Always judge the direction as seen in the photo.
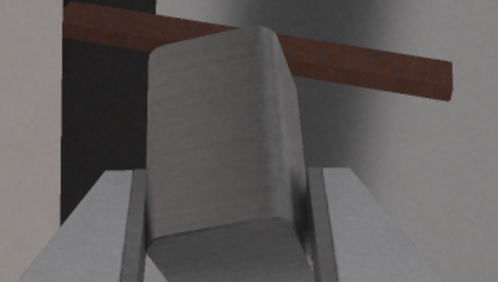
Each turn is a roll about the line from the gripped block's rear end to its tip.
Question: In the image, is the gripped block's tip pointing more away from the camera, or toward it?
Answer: Away
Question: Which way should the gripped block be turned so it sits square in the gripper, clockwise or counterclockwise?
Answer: Clockwise
